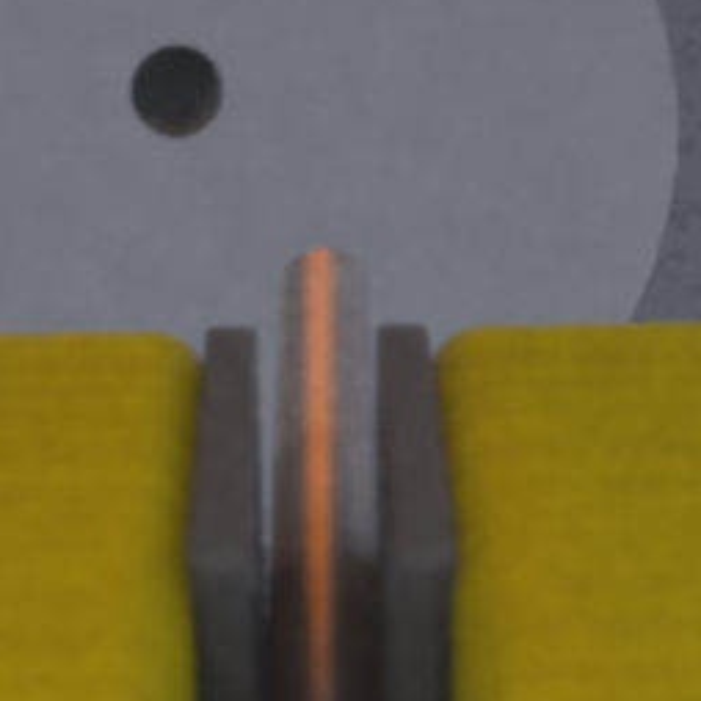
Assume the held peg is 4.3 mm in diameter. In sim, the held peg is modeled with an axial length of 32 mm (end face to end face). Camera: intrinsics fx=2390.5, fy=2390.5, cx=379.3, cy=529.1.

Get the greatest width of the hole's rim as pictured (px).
93
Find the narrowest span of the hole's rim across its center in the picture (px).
92
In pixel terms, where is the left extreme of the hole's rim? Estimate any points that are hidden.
[130, 93]
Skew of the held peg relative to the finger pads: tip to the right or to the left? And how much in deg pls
1° right
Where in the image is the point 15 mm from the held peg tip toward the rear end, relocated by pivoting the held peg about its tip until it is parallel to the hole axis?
[397, 383]
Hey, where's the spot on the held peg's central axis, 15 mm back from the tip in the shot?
[324, 507]
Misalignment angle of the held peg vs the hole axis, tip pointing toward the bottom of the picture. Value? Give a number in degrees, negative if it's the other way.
-21
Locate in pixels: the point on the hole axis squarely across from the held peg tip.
[262, 224]
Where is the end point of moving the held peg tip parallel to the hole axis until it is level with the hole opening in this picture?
[229, 137]
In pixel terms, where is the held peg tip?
[326, 279]
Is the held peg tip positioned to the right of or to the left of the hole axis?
Right
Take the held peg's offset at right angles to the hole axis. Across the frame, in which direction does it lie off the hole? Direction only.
right
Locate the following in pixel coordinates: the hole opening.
[177, 91]
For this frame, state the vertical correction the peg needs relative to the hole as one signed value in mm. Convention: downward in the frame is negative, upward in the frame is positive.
+2.7 mm
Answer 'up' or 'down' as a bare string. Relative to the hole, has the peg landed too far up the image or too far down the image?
down
